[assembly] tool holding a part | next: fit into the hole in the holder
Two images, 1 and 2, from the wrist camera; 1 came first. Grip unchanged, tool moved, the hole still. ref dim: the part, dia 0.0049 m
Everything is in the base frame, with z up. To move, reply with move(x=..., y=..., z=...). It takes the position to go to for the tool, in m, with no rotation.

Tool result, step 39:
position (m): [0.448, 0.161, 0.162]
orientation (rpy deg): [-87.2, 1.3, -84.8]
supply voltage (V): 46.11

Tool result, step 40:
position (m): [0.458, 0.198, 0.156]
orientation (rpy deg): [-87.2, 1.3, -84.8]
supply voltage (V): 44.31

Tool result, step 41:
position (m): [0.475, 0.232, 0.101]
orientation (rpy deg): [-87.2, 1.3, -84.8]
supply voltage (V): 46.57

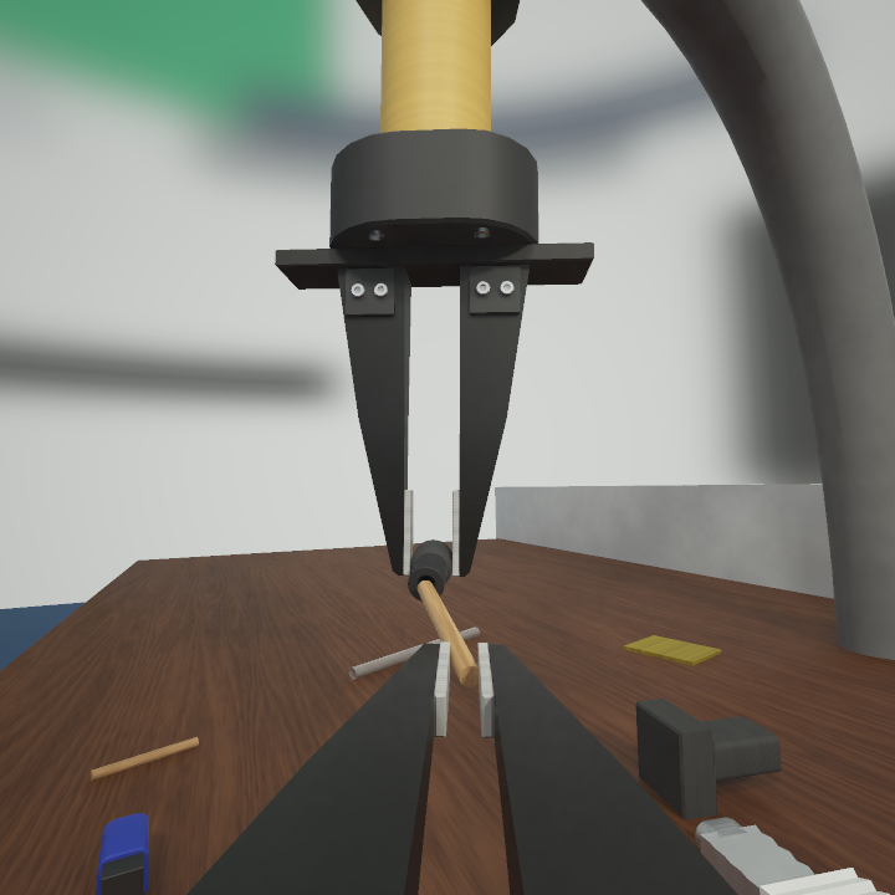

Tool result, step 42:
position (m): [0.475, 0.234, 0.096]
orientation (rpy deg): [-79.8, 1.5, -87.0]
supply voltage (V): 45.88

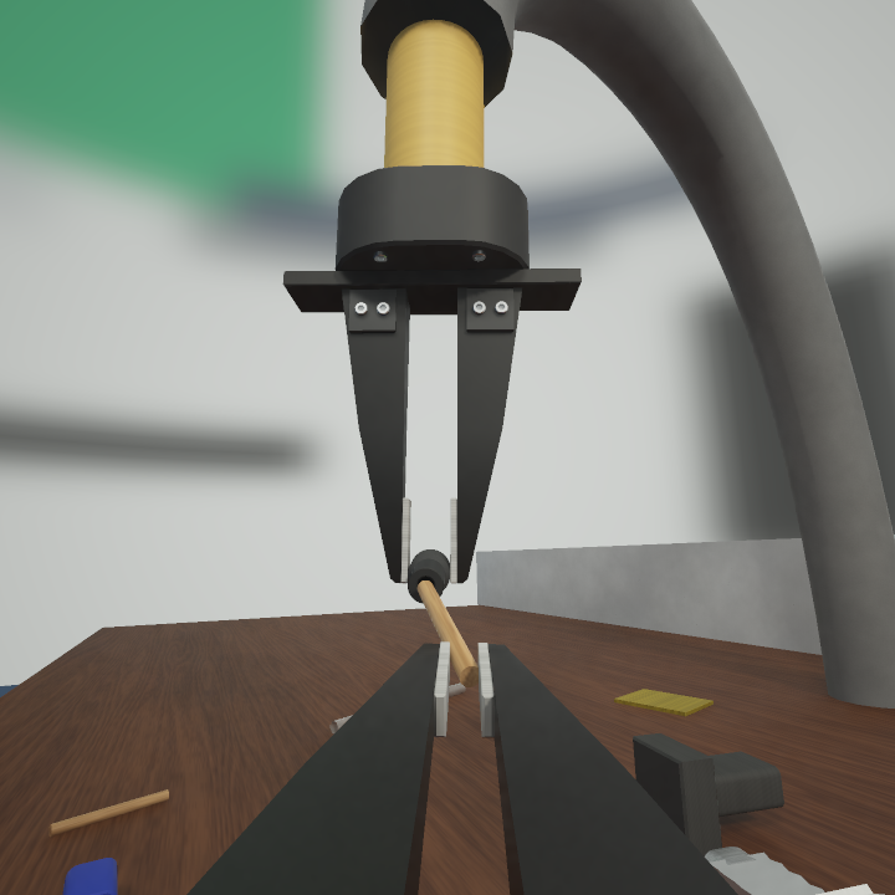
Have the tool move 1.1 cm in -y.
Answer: move(x=0.475, y=0.223, z=0.096)
